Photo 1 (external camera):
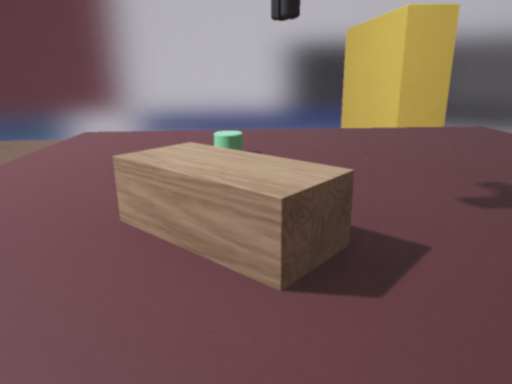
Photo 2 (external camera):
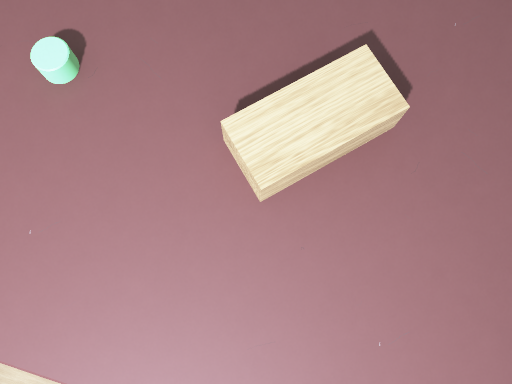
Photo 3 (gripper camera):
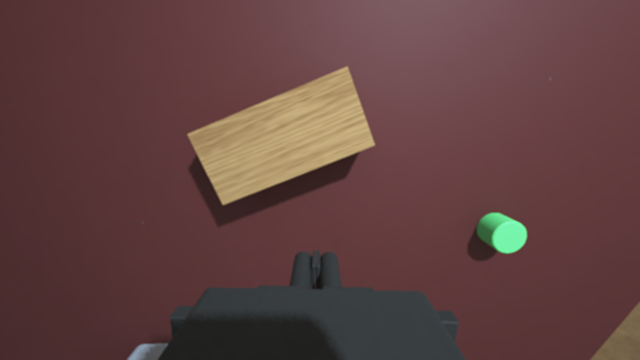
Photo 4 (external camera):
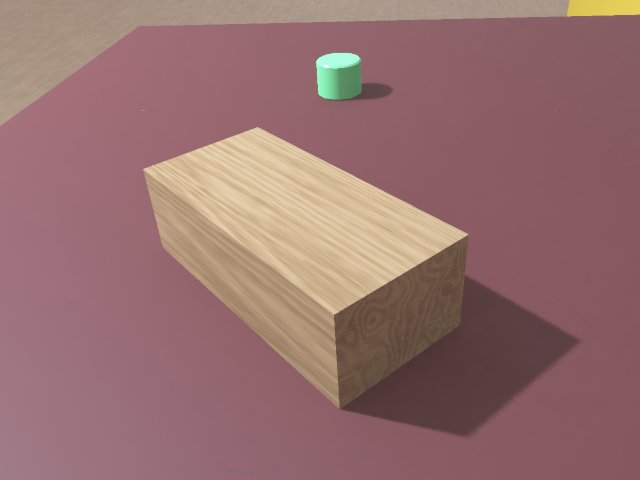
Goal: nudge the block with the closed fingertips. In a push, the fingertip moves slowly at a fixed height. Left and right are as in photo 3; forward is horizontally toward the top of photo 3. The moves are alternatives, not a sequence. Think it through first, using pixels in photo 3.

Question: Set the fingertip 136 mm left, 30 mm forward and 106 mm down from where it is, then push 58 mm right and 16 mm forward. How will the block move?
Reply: Center of mass: (285, 138)
Path: (169, 170) to (231, 153)
The line of the push goes through the center of mass.
That leaves almost no lever to turn it.
Answer: It slides along with almost no turn.

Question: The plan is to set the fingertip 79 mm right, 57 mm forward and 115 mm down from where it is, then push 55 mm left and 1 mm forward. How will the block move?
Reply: Center of mass: (285, 138)
Path: (401, 140) to (343, 139)
The line of the push goes through the center of mass.
That leaves almost no lever to turn it.
Answer: It slides along with almost no turn.

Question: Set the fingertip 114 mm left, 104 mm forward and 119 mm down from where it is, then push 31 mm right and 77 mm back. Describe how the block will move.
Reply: Center of mass: (285, 138)
Path: (191, 88) to (231, 171)
Looking along the push, its line passes 63 mm right of the center of mass.
Pushing on the right turns it counterclockwise.
Answer: It slides, and turns counterclockwise by about 35° (seen from above).

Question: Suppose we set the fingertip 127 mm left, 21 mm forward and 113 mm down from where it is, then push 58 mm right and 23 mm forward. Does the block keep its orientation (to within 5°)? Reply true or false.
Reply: Center of mass: (285, 138)
Path: (184, 178) to (244, 153)
Looking along the push, its line passes 1 mm left of the center of mass.
That leaves almost no lever to turn it.
Answer: true

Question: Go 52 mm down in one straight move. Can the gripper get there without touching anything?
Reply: Path of the gripper's tip: (316, 261) to (316, 223)
Height above the table: 129 mm to 77 mm
Nothing is in the way.
Answer: Yes.
